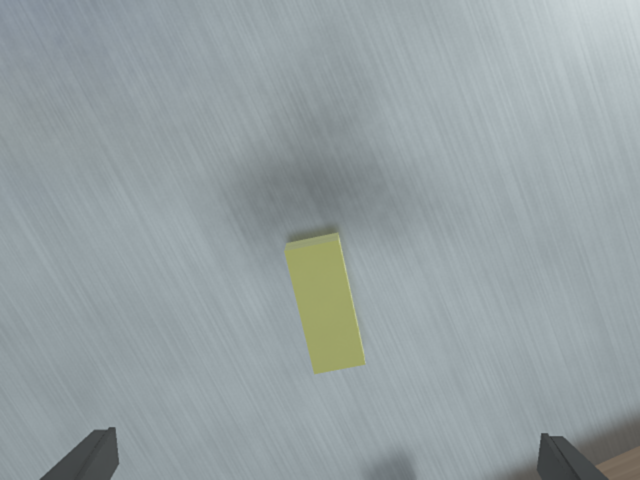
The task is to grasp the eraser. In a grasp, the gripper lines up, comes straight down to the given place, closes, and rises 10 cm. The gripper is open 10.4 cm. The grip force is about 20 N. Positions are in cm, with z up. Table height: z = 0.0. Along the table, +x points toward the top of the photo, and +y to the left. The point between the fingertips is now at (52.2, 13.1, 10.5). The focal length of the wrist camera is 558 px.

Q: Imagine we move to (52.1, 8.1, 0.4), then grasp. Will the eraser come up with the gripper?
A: No.

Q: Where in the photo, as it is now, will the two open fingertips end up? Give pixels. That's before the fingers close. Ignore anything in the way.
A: (323, 302) and (571, 305)
